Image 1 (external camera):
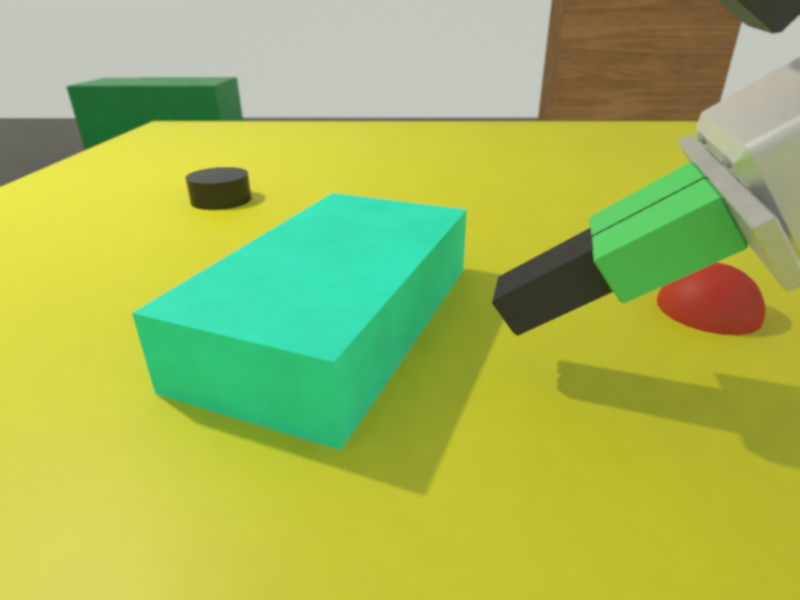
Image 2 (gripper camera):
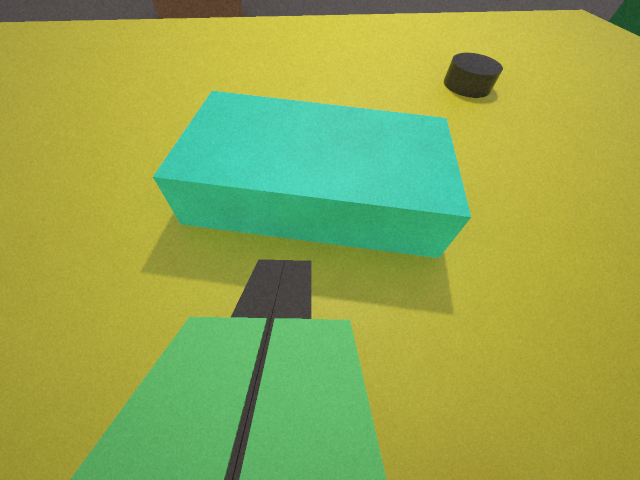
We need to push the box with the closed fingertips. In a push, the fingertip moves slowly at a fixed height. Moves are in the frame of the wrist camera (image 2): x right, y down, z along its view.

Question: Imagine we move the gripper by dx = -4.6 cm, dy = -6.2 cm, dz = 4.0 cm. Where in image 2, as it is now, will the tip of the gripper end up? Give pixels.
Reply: (215, 165)

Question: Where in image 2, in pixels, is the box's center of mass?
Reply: (318, 169)

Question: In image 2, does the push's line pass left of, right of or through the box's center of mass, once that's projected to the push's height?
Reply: Left of it

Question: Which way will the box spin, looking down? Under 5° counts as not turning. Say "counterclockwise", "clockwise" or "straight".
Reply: clockwise
